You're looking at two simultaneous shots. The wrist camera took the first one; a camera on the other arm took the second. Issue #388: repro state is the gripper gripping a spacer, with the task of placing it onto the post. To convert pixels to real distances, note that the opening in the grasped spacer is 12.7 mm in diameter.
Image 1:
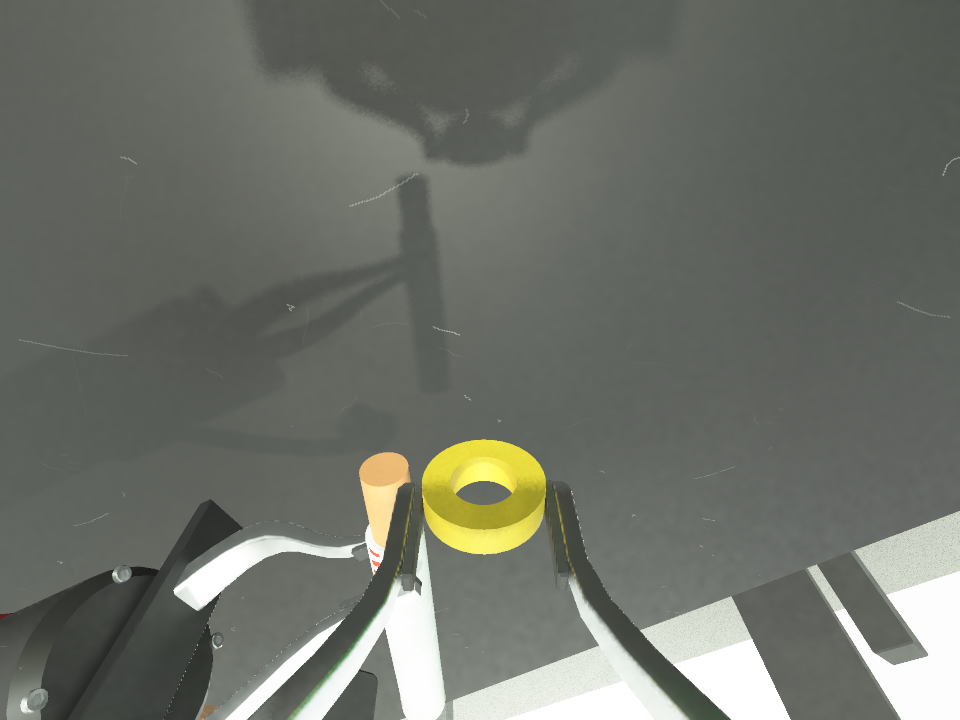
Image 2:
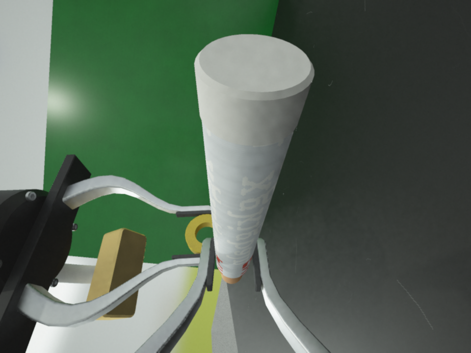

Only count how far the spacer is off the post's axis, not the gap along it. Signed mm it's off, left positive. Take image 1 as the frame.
-19.9 mm
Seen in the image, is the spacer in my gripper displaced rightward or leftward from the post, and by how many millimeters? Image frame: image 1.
Rightward, 19.9 mm
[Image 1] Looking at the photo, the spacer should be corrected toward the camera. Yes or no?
No
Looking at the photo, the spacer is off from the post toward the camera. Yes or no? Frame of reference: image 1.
Yes
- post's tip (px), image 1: [383, 468]
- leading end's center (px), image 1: [484, 504]
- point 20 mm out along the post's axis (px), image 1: [371, 395]
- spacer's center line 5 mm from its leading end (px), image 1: [483, 485]
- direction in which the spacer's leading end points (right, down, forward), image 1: [0.01, 0.87, 0.49]
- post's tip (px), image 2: [231, 272]
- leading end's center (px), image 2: [206, 232]
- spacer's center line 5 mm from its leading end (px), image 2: [206, 235]
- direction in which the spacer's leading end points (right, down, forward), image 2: [0.03, -0.57, -0.82]
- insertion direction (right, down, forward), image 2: [0.04, -0.58, -0.81]
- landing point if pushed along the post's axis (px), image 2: [205, 230]
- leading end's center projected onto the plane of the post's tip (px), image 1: [484, 513]
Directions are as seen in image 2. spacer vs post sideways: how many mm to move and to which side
12.1 mm, right
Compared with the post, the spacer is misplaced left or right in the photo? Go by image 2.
Left
